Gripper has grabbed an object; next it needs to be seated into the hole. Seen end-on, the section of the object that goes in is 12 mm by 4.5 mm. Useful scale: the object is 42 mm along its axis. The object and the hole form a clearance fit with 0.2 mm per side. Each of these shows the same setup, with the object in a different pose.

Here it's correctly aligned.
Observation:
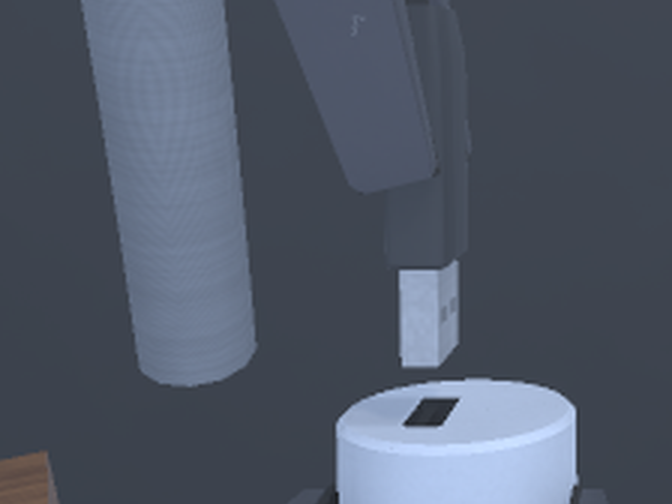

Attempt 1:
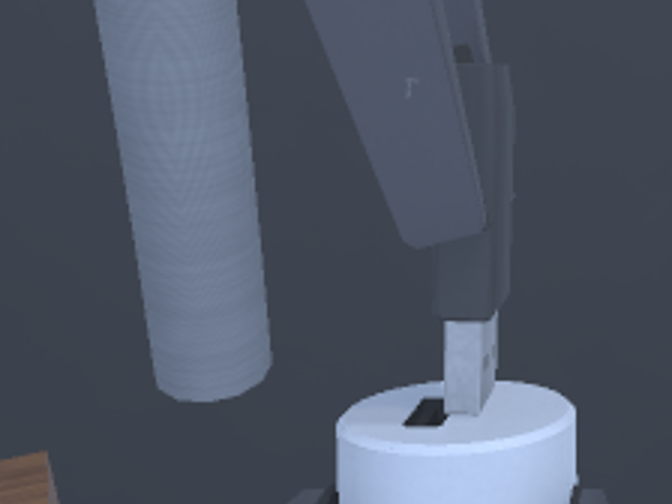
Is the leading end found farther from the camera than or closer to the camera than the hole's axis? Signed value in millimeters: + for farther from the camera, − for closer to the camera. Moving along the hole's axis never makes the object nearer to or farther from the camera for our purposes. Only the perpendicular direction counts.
2.9
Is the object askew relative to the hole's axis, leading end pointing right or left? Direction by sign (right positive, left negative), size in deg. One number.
-2
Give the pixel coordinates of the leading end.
(470, 399)
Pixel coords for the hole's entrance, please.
(432, 411)
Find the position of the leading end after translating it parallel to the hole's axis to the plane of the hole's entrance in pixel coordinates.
(470, 402)

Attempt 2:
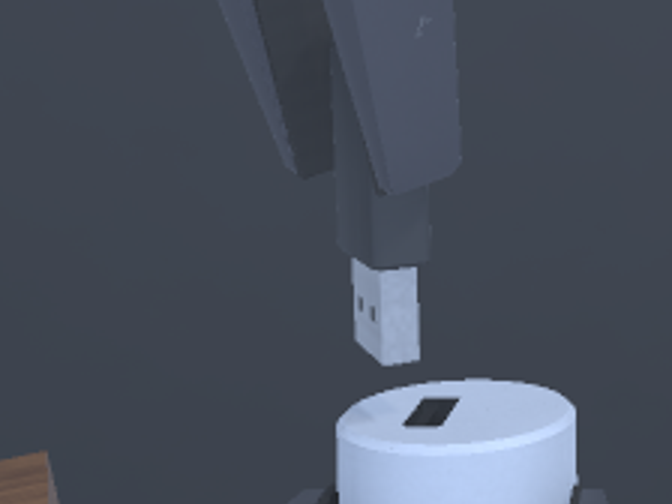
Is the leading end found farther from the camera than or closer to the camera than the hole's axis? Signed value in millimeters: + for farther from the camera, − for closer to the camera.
1.6
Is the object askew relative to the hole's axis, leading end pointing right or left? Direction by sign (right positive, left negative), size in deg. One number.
1
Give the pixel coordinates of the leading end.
(386, 351)
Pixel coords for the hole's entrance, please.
(432, 411)
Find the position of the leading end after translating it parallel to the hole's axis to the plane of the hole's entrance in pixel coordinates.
(388, 410)

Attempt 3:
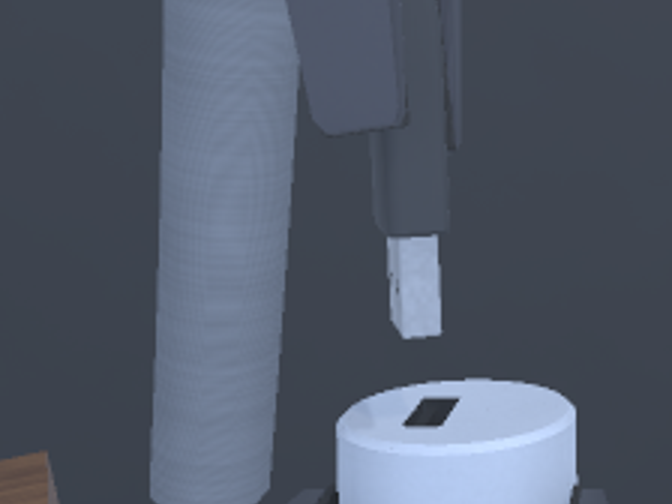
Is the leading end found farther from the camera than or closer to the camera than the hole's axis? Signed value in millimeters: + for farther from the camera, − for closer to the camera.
-1.4
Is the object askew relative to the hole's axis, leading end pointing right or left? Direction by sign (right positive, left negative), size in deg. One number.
1
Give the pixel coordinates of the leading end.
(415, 327)
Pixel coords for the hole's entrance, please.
(432, 411)
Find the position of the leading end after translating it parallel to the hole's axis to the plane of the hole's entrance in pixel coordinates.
(417, 415)

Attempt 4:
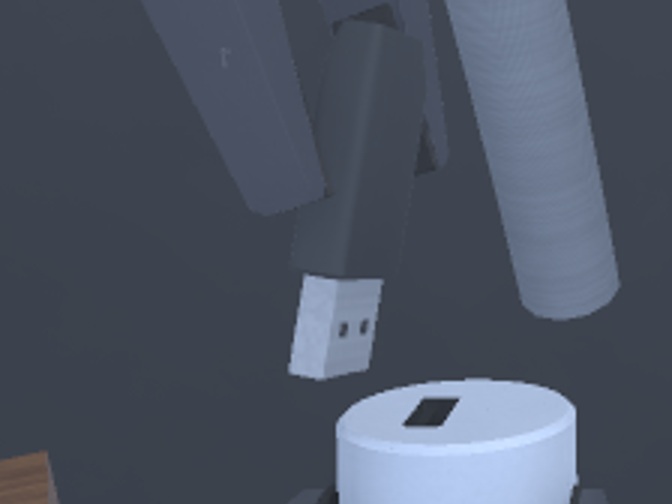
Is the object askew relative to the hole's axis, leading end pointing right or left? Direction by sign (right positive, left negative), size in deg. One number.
-10
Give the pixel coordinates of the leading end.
(329, 371)
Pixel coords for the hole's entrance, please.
(432, 411)
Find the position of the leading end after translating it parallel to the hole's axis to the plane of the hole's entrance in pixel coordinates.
(330, 413)

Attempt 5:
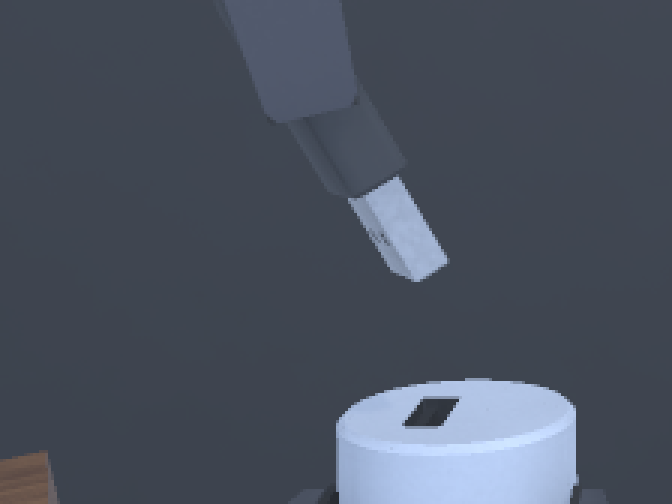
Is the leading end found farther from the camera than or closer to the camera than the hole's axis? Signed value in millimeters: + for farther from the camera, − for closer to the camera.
-2.9
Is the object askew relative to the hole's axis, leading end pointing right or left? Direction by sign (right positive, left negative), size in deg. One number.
28
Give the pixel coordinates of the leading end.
(420, 267)
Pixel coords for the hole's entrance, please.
(432, 411)
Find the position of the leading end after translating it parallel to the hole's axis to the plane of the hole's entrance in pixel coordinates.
(423, 418)

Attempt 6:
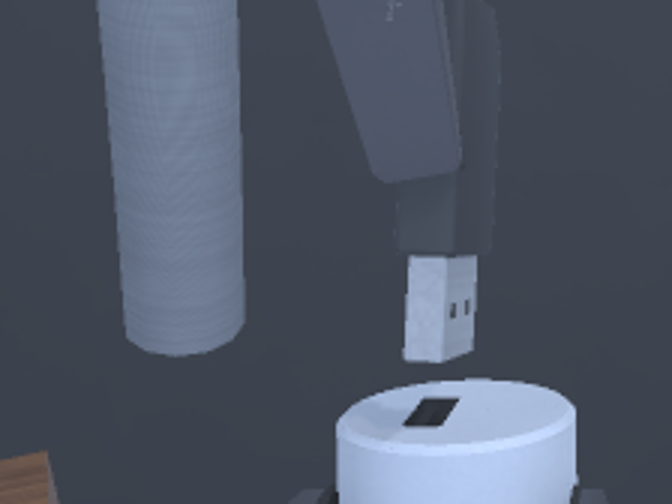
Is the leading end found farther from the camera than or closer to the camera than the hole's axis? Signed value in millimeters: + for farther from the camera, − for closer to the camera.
-5.9
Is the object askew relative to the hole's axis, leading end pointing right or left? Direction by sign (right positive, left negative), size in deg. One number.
-4
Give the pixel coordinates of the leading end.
(439, 356)
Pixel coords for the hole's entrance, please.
(432, 411)
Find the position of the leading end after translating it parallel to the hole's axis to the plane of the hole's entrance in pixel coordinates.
(440, 425)

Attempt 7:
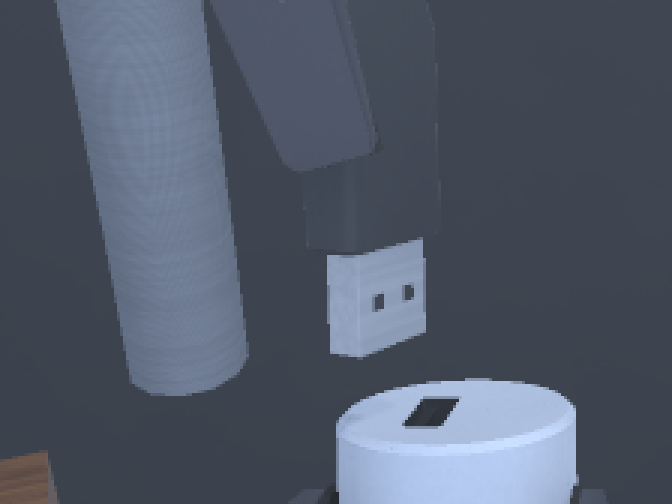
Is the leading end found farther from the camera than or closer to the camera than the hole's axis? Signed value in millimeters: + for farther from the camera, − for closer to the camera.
-5.4
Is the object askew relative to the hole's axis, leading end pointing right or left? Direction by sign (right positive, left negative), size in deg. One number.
0
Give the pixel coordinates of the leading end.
(379, 342)
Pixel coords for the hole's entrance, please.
(432, 411)
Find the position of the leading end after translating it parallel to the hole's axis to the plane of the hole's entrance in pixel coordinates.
(381, 428)
